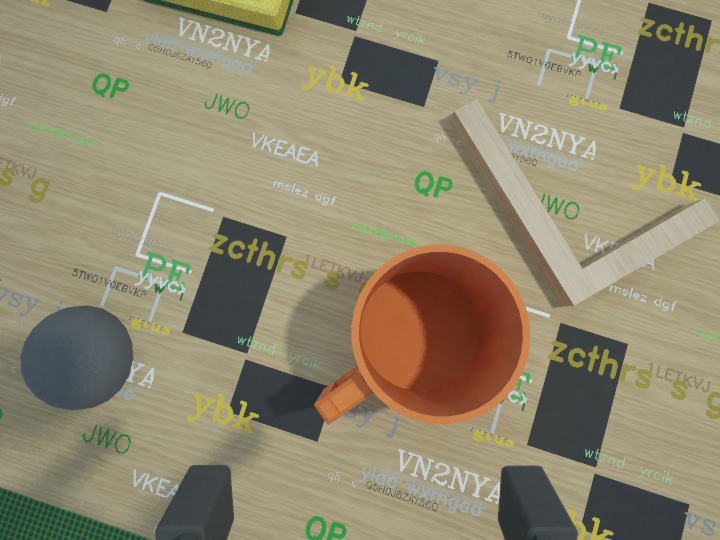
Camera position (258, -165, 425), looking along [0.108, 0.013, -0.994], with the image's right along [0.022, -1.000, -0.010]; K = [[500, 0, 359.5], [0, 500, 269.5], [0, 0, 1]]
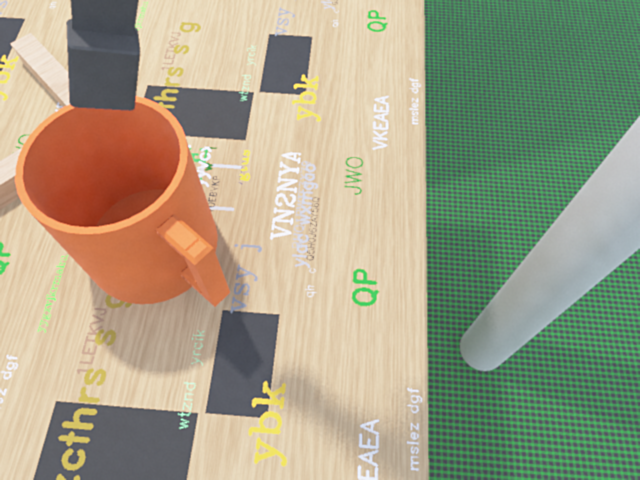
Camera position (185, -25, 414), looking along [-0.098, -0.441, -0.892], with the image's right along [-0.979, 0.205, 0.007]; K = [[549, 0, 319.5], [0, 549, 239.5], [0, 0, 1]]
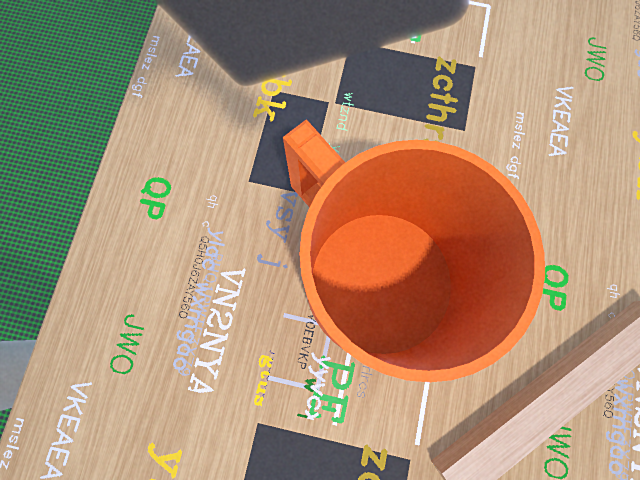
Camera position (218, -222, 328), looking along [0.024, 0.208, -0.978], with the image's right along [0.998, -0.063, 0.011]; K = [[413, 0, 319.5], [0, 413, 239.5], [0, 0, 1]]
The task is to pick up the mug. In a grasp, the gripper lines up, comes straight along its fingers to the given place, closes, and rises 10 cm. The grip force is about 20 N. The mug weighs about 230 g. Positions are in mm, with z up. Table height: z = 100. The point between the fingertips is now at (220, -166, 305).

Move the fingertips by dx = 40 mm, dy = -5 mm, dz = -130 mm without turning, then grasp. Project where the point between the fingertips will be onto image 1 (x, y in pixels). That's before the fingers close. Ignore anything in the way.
(376, 322)

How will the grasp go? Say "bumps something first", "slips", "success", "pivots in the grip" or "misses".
success
